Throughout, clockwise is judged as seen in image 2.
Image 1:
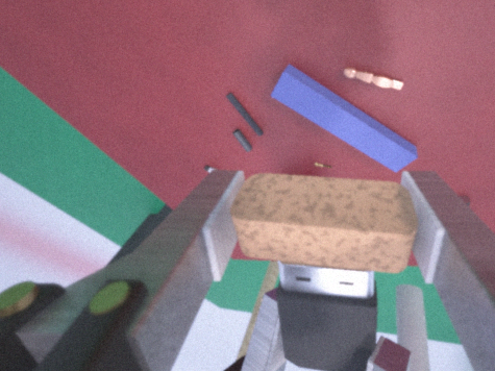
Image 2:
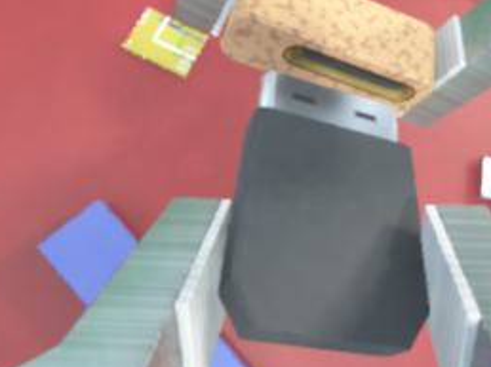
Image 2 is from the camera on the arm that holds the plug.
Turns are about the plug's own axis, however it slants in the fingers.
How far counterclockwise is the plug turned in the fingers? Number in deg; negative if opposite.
-22.8
